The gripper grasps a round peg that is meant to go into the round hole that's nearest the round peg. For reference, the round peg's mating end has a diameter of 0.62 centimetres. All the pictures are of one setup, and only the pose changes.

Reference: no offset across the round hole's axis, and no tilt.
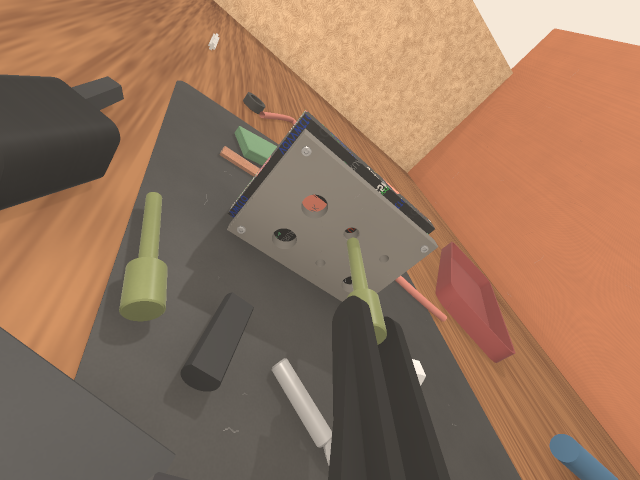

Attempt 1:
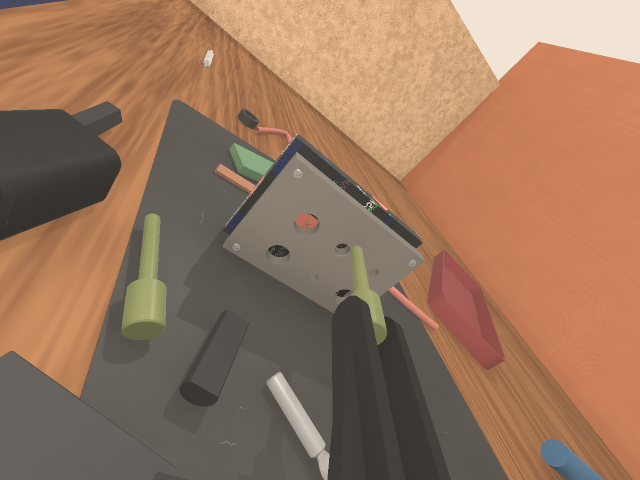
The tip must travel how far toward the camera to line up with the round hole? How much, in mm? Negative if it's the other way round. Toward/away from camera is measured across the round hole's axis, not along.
-4.5
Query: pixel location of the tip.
[356, 250]

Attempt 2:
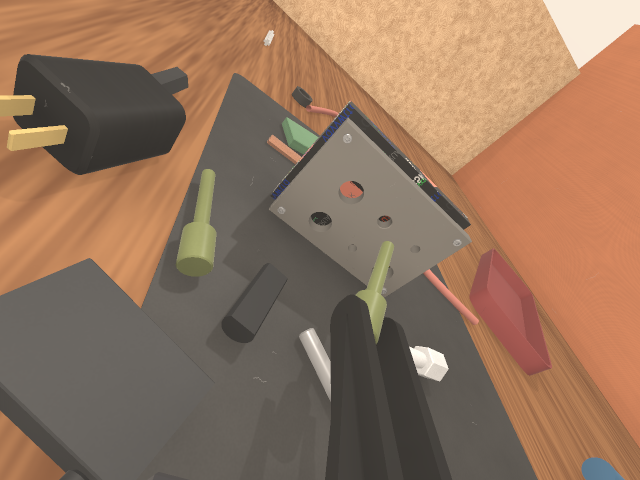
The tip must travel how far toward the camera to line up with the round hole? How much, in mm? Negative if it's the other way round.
2.5
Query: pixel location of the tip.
[387, 246]

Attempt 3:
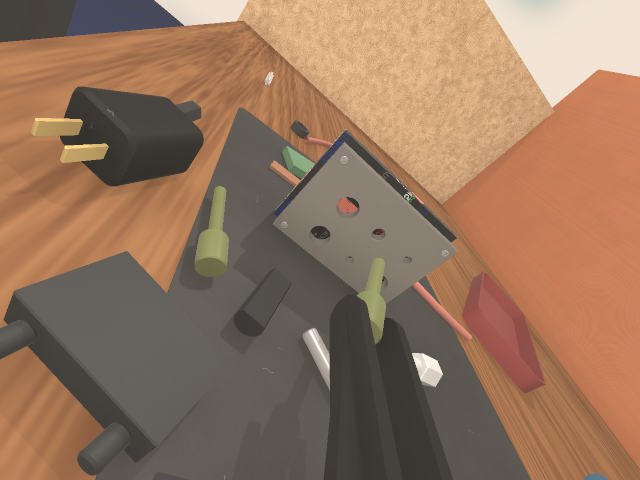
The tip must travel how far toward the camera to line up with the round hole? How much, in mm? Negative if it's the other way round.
1.2
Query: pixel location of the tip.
[378, 263]
